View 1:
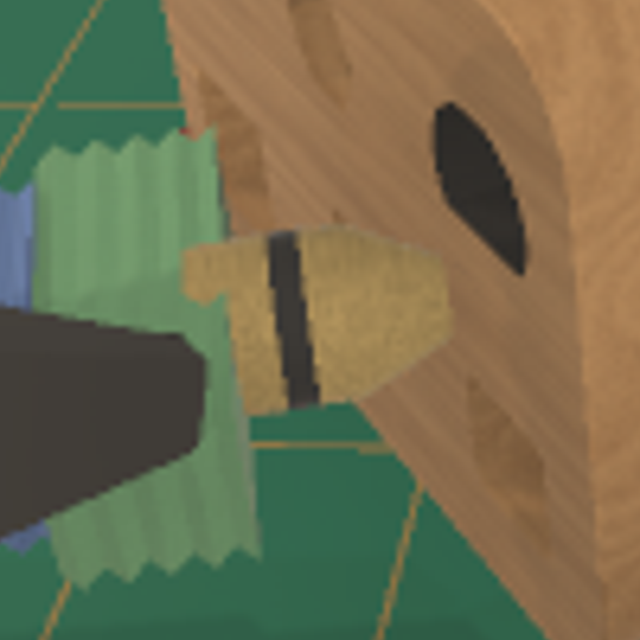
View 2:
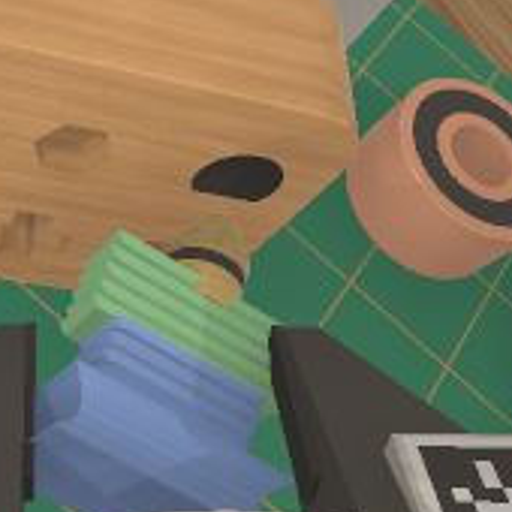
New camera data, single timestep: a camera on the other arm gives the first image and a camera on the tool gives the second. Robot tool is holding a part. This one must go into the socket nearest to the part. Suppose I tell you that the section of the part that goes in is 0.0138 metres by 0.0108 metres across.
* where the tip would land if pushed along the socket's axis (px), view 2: (217, 206)
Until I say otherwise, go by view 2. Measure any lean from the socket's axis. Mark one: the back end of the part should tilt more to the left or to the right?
right
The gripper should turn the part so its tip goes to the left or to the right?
So the tip goes to the left.
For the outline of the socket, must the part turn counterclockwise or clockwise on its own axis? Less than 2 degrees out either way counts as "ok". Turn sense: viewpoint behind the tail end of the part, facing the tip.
counterclockwise
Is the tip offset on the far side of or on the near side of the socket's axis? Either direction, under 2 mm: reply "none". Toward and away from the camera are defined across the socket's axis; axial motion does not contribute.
far side
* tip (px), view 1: (446, 297)
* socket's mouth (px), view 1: (478, 194)
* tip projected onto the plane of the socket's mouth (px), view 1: (491, 278)
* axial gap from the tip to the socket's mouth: 4.0 mm
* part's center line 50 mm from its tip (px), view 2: (132, 487)
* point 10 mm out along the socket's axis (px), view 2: (241, 235)
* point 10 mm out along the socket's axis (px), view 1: (360, 241)
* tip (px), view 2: (219, 227)
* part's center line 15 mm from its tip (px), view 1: (250, 326)
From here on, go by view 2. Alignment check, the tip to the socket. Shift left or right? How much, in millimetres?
right, 3.4 mm
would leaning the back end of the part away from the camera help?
yes
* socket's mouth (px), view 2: (236, 182)
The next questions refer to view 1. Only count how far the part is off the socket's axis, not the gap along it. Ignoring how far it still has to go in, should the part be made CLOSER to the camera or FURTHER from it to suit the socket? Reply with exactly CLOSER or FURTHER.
CLOSER
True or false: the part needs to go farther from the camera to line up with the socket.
False
